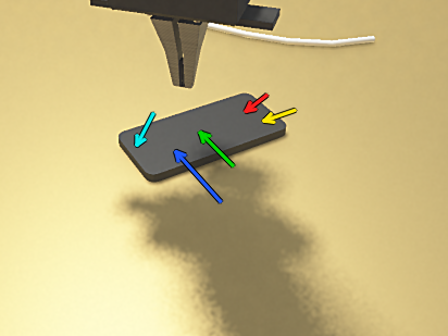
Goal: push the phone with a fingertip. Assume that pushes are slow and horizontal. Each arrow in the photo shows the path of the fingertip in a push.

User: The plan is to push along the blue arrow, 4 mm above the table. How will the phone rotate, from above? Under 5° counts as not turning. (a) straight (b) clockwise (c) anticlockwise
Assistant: b
